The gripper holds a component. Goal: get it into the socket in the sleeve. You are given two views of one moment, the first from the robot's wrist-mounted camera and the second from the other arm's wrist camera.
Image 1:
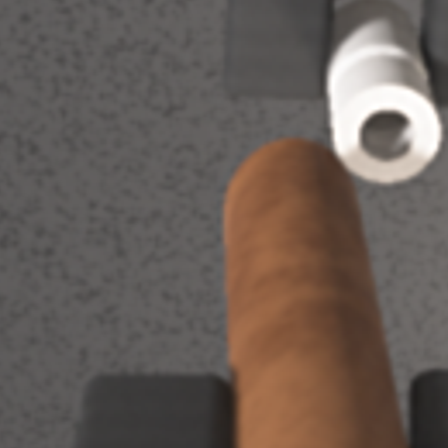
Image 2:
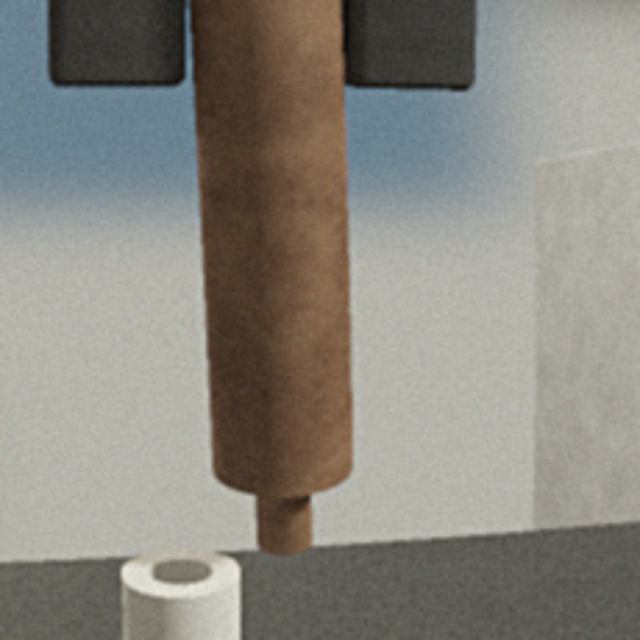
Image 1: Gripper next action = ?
Shift the component 8.4 mm right and 2.7 mm towards the camera. Then guide it straight in.
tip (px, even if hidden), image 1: (287, 177)
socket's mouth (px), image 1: (387, 134)
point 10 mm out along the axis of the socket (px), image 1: (396, 188)
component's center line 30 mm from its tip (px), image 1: (310, 376)
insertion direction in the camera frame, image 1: [-0.01, -0.30, 0.95]
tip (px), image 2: (284, 544)
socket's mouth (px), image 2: (180, 571)
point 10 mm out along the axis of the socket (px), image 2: (178, 441)
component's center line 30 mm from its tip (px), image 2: (271, 143)
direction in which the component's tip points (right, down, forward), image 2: [0.06, 0.97, 0.25]
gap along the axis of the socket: 0.2 mm
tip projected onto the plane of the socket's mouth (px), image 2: (284, 547)
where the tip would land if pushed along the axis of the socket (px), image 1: (286, 175)
